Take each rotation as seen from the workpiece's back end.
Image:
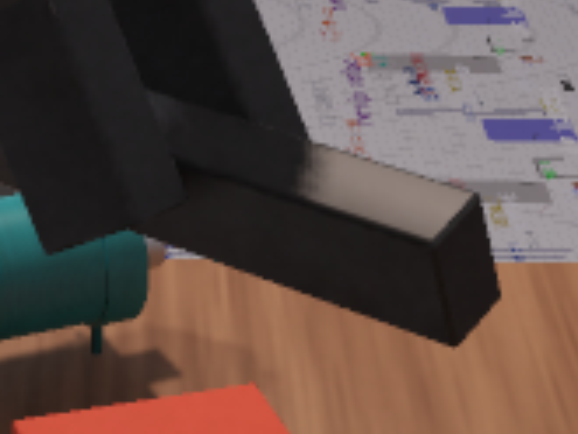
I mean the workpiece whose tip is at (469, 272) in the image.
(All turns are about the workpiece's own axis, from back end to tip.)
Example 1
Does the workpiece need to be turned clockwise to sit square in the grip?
No
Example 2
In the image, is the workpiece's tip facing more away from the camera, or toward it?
Toward
